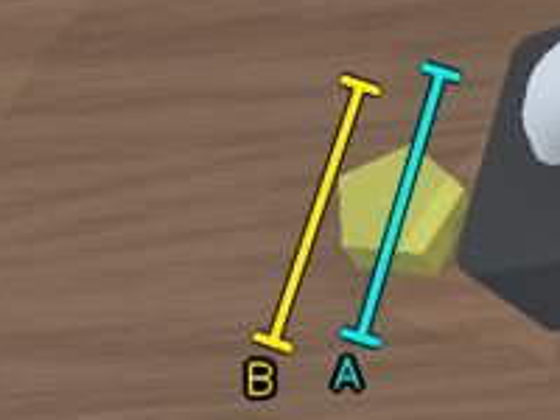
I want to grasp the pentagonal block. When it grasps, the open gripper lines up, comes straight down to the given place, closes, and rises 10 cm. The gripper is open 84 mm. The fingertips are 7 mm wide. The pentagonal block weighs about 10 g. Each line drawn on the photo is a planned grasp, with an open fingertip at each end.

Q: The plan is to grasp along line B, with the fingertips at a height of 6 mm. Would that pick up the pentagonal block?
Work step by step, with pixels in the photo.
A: Open fingertips: [272, 341] and [360, 85]
Way in: clear.
Between the pads: nothing. They close 3 mm to the side of it.
Answer: No
